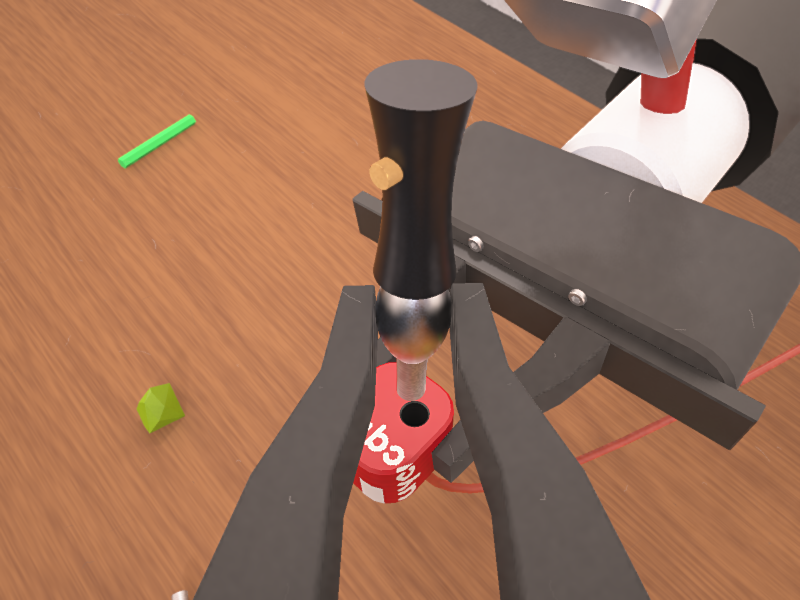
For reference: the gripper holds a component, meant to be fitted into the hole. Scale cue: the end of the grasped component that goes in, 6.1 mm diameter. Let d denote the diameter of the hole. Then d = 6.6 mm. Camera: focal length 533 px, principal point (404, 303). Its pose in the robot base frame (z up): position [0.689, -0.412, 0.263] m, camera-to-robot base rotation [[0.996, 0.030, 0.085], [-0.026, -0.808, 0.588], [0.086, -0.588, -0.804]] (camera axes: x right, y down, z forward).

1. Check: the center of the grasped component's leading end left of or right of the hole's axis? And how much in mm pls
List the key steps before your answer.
Tip at (410, 389), hole at (414, 413)
Gap along the axis ≈ 17.1 mm
Pushed straight in, it lands at (412, 430)
Its miss has a component of 2.9 px left
Scale that way ≈ 4.19 px/mm
Offset = 2.9 / 4.19 = 0.7 mm
Final answer: left, 0.7 mm

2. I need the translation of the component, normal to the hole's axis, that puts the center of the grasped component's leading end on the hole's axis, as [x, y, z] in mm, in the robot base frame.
[0.8, 4.4, -0.4]

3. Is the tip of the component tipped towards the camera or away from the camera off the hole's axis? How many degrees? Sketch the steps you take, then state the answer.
Tip at (410, 389)
50 mm back along its center line: (417, 193)
If it were straight, that would be at (403, 193)
The difference has a component of 0.1 px towards the camera
At about 4.13 px/mm, that's 0.1 / 4.13 = 0.0 mm
Its rear end leans asin(0.0 / 50) = 0° that way
Final answer: 0°

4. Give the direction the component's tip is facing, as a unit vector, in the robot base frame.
[0.07, -0.12, -0.99]

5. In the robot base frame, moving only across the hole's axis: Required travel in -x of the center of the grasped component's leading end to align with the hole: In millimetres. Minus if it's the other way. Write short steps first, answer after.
Move right ≈ 0.7 mm, along [0.99, -0.01, 0.11]
Move away from the camera ≈ 4.4 mm, along [0.02, 0.99, -0.12]
x: 0.7 × 0.99 + 4.4 × 0.02 = 0.8 mm
Final answer: -0.8

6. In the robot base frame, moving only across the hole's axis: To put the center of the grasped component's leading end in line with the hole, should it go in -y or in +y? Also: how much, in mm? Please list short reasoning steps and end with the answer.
Move right ≈ 0.7 mm, along [0.99, -0.01, 0.11]
Move away from the camera ≈ 4.4 mm, along [0.02, 0.99, -0.12]
y: 0.7 × -0.01 + 4.4 × 0.99 = 4.3 mm
Final answer: +y, 4.3 mm

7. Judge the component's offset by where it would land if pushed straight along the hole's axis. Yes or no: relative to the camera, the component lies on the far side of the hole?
No

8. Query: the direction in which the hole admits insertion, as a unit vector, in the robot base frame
[0.11, -0.12, -0.99]

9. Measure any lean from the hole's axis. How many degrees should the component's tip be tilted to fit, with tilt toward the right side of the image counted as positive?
2°

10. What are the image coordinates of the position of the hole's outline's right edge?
(428, 413)

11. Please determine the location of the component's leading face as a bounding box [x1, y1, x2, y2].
[396, 377, 425, 401]

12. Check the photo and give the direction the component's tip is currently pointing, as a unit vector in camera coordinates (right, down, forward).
[-0.01, 0.68, 0.73]
